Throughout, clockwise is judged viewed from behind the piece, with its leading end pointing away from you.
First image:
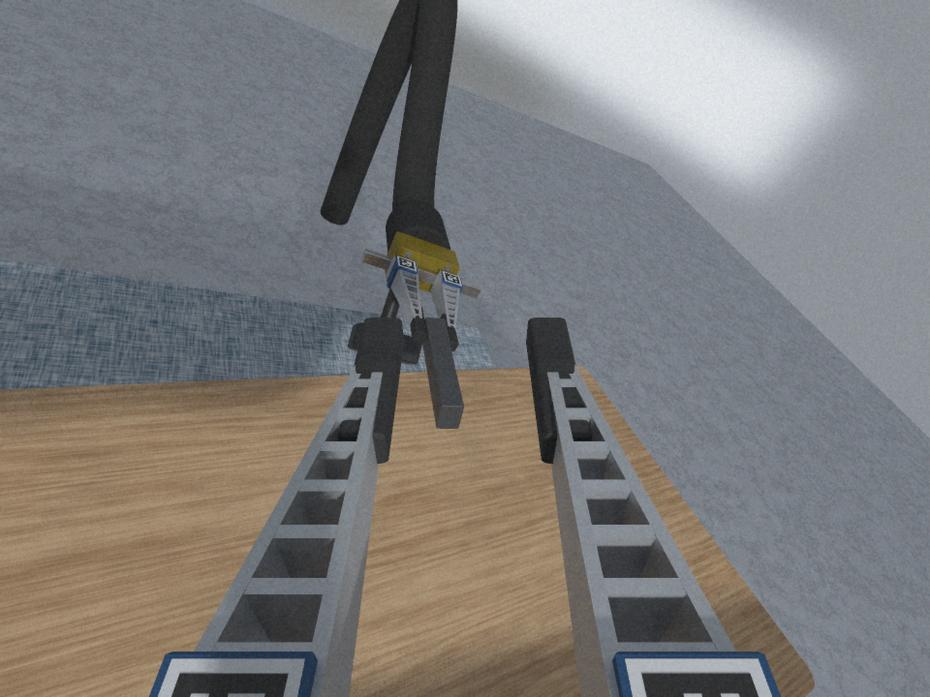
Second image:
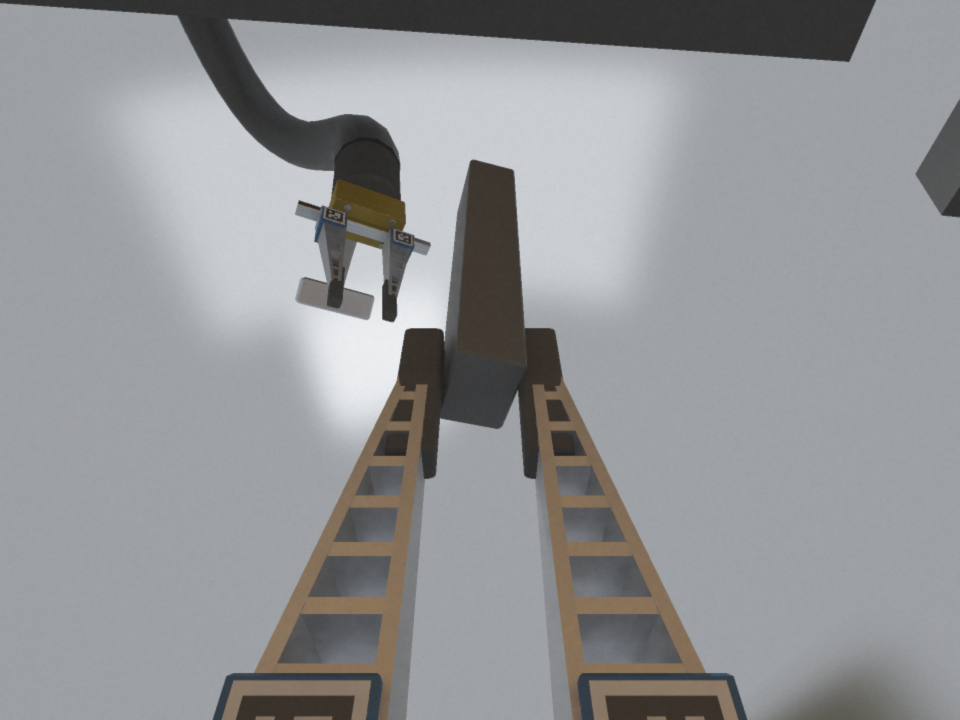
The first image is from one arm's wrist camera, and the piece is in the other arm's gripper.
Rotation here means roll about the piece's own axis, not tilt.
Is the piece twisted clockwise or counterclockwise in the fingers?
Clockwise
